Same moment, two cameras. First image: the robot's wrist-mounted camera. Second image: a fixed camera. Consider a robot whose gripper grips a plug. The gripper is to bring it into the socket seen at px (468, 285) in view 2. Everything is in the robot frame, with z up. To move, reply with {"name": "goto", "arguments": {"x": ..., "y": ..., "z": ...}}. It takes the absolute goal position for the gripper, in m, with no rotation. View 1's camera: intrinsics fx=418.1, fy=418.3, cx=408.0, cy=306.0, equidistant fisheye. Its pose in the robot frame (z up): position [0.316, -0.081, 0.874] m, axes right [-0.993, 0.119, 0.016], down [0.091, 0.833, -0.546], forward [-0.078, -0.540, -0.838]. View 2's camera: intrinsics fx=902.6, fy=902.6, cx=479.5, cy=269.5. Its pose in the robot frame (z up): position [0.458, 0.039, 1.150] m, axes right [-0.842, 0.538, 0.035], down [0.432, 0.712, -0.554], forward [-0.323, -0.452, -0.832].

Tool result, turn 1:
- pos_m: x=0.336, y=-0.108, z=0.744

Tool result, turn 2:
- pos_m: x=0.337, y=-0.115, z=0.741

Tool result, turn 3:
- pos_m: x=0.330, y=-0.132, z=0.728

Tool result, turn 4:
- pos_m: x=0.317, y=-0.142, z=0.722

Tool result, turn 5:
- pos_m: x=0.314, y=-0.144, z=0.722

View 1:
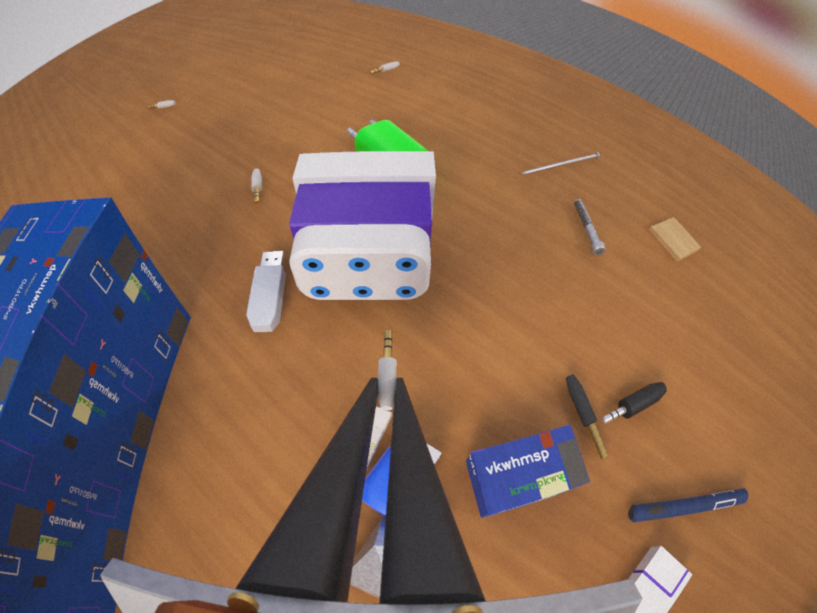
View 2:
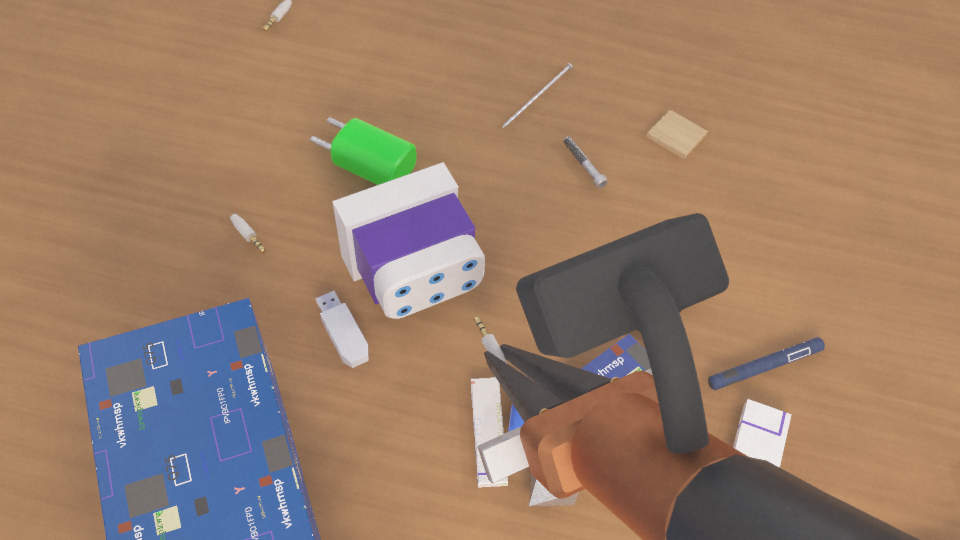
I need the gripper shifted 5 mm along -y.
{"name": "goto", "arguments": {"x": 0.314, "y": -0.149, "z": 0.722}}
